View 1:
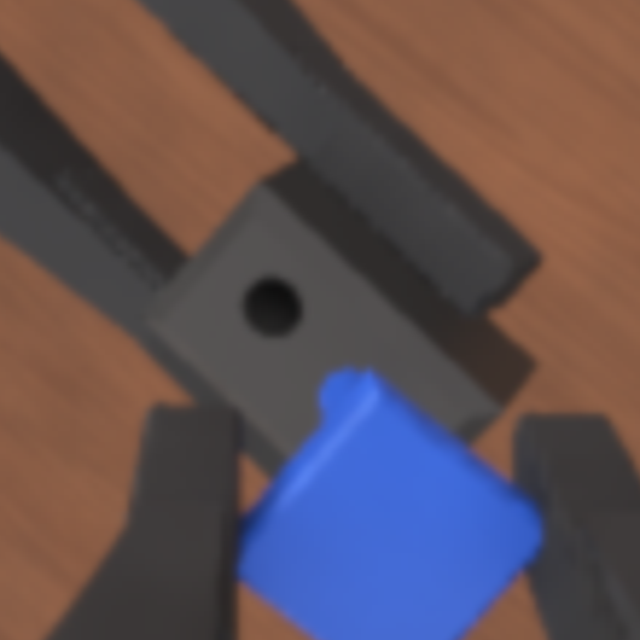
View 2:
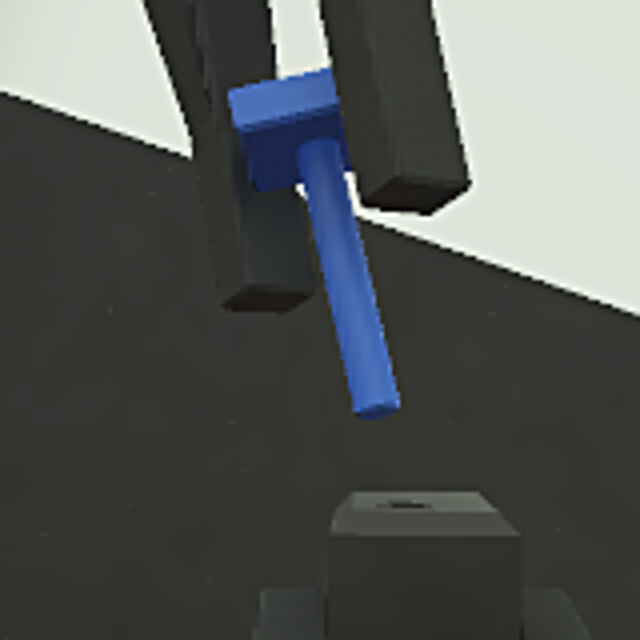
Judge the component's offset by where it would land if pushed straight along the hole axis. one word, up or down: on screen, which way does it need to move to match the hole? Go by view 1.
up
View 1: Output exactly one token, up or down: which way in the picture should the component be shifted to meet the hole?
up
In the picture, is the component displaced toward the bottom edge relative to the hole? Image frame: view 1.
Yes
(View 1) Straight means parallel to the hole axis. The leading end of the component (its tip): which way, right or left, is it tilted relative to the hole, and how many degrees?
Left, 21°
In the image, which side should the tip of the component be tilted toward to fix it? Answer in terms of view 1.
Right
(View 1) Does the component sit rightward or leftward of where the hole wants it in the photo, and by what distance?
Rightward, 8.4 mm
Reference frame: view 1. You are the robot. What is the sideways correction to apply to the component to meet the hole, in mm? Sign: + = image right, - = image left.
-8.4 mm
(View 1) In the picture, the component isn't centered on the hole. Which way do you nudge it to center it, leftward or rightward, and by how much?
Leftward, 8.4 mm
